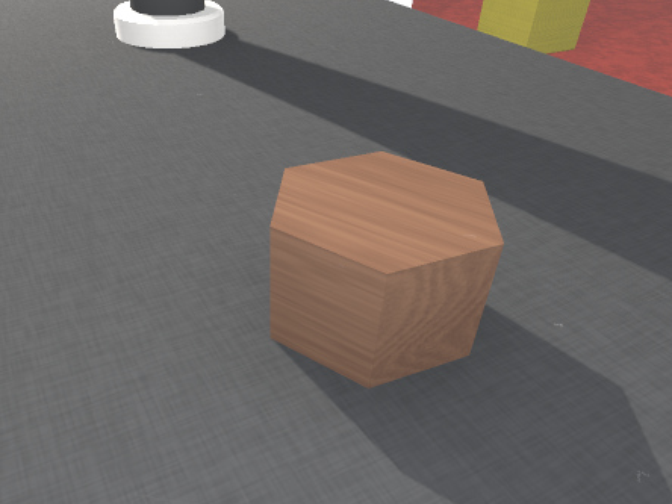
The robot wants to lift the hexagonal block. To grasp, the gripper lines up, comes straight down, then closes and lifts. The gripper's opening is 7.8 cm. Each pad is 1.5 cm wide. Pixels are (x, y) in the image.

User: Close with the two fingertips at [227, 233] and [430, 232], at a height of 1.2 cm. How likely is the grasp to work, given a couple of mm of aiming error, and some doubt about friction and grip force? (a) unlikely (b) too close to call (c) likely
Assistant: a
